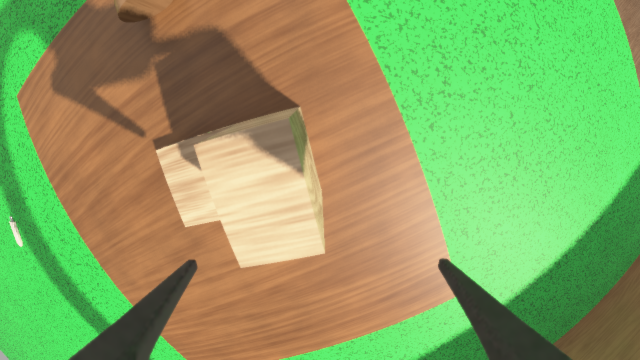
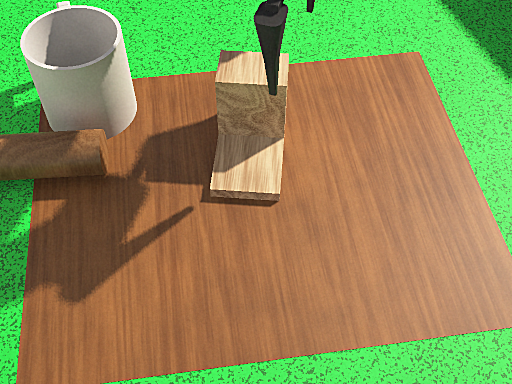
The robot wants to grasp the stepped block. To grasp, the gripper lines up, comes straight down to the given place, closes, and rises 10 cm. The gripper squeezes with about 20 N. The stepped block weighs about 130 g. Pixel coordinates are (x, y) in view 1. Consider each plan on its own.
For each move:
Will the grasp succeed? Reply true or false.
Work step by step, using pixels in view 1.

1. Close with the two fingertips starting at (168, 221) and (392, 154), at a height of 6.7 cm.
Way in: clear.
The fingers overlap it by 0.7 cm from their tips.
They meet a corner or a slope.
That's too steep for friction to hold.
Answer: false

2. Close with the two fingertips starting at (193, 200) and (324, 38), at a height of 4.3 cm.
Way in: clear.
The fingers overlap it by 3.0 cm from their tips.
They meet a corner or a slope.
That's too steep for friction to hold.
Answer: false

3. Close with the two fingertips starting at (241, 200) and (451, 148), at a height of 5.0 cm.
Way in: a finger hits the stepped block at (225, 216).
Answer: false

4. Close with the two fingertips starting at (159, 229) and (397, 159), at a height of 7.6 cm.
Way in: clear.
Between the pads: nothing. They close 0.2 cm short of it.
Answer: false

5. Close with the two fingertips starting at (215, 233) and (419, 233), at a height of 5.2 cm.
Way in: clear.
The fingers overlap it by 2.1 cm from their tips.
They only catch its edge, so the first finger pushes it aside.
Answer: false

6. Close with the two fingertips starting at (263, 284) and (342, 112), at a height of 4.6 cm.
Way in: clear.
The fingers overlap it by 2.7 cm from their tips.
They meet a corner or a slope.
That's too steep for friction to hold.
Answer: false
